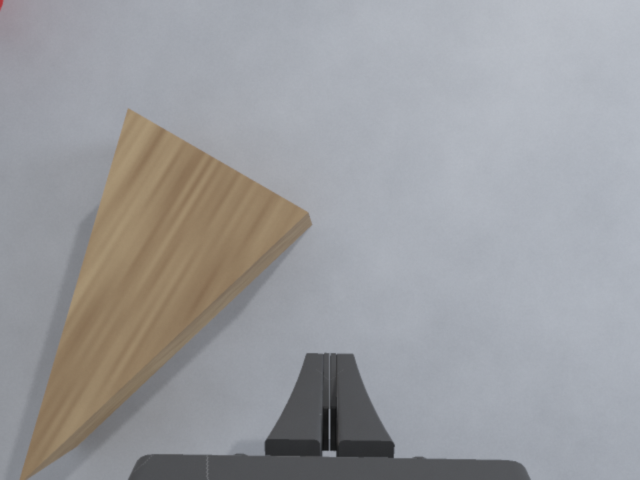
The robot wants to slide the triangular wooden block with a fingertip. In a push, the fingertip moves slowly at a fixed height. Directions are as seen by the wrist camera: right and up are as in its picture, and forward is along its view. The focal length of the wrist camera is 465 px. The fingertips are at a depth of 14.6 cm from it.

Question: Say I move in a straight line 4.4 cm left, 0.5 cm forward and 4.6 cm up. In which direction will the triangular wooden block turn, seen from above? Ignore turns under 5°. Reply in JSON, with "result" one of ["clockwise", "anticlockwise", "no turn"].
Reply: {"result": "anticlockwise"}

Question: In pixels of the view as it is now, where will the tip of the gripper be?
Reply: [192, 227]

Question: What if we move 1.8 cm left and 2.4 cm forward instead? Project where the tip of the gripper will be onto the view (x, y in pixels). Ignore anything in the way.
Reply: [279, 354]
